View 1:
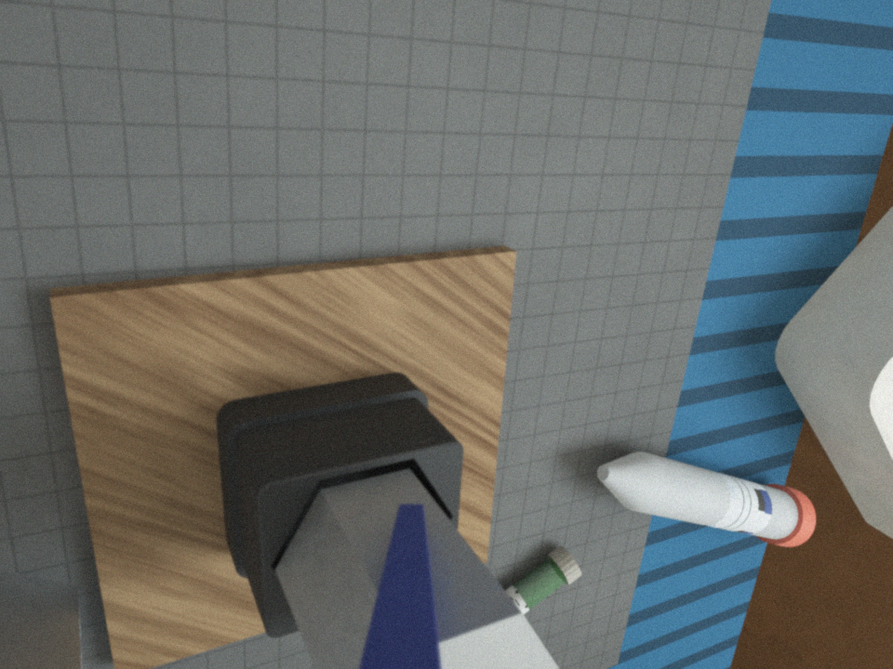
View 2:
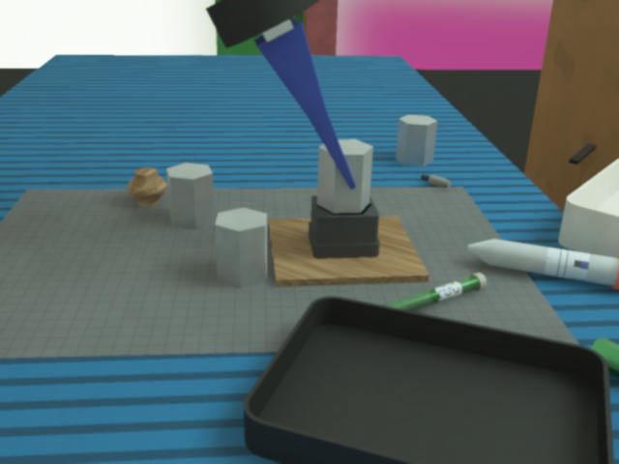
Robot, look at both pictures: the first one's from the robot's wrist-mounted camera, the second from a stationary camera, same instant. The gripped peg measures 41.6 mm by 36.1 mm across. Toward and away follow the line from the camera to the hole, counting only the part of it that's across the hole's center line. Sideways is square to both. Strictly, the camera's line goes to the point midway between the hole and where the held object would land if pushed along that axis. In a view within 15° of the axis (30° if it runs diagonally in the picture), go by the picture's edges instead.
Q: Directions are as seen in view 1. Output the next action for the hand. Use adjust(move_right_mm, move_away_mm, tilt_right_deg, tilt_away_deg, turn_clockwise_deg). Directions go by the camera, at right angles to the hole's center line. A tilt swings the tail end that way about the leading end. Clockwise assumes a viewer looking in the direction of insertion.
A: adjust(0.9, 0.4, 0, 0, 0)
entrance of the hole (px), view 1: (367,539)
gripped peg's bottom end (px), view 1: (365,544)
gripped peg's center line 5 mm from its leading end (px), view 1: (373,558)
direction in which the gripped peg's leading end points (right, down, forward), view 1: [-0.44, -0.37, 0.82]
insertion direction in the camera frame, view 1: [-0.44, -0.36, 0.82]
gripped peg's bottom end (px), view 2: (343,203)
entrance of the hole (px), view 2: (344,205)
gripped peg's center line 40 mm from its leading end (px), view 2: (345,155)
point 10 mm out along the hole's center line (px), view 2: (345,193)
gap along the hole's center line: 1 mm
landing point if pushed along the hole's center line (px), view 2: (343,205)
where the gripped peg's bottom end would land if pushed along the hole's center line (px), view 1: (363,541)

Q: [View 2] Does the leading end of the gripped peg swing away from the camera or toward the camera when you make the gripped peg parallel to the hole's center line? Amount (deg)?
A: 0°

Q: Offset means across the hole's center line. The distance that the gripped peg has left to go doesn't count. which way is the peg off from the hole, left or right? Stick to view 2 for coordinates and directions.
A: left

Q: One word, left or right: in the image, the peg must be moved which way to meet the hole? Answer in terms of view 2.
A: right
